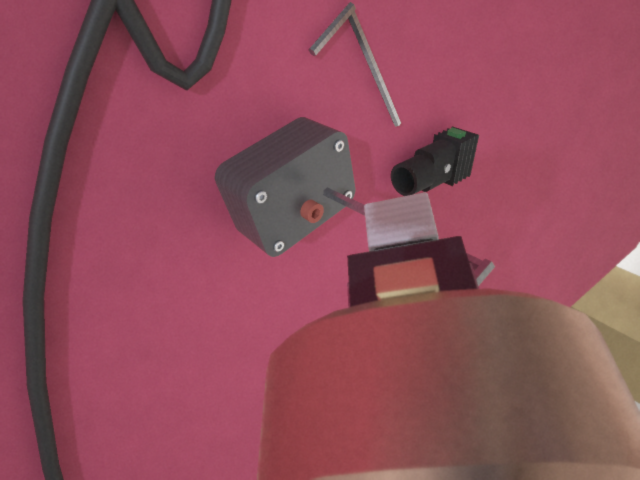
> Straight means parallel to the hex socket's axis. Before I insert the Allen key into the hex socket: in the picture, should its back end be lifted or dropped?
Dropped
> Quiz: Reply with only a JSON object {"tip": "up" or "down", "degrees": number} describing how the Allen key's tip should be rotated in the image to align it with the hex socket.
{"tip": "up", "degrees": 2}
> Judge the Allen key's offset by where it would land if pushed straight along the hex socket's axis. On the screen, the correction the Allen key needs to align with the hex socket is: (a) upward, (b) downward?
(b) downward
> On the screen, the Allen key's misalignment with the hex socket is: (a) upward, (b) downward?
(a) upward
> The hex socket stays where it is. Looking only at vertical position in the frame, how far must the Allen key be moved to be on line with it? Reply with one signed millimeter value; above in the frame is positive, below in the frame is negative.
-9.2 mm
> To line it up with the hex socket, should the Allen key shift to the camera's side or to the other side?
the other side
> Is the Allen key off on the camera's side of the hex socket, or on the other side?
the camera's side
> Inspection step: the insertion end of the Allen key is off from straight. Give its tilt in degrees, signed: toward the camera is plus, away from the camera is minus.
-2°
